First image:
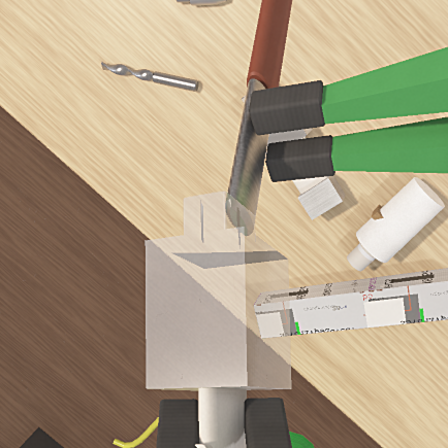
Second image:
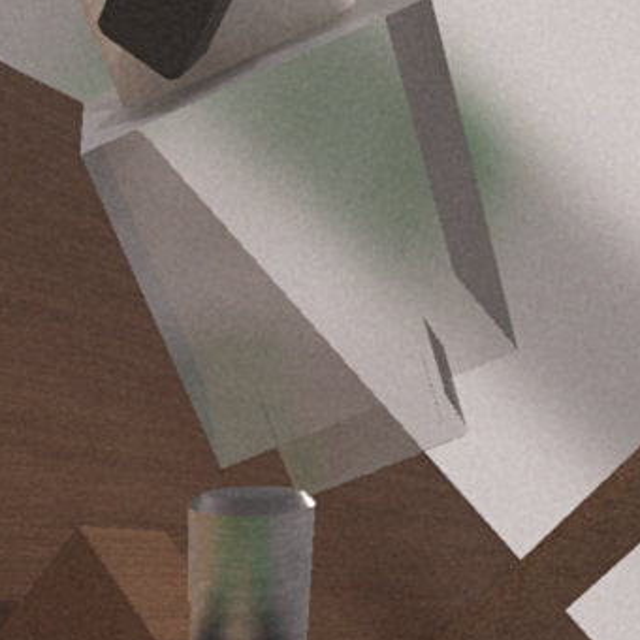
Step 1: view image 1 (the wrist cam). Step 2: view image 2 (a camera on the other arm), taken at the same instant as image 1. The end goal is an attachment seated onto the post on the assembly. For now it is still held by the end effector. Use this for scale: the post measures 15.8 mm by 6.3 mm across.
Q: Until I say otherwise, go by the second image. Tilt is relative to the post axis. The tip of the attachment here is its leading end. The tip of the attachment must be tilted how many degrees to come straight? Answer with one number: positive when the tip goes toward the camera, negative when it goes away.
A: +6°

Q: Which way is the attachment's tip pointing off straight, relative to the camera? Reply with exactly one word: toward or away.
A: away

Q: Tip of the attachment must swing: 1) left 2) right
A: 1

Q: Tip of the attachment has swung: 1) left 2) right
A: 2

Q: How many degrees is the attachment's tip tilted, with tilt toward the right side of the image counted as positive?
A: 21°

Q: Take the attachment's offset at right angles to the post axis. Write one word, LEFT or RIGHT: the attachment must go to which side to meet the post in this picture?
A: LEFT

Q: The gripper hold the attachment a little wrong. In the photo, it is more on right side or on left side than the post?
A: Right side

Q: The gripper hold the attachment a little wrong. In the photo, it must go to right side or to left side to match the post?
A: Left side

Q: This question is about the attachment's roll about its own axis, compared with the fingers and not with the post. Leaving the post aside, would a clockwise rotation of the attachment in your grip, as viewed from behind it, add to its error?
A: No

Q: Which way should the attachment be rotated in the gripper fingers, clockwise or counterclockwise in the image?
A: Clockwise
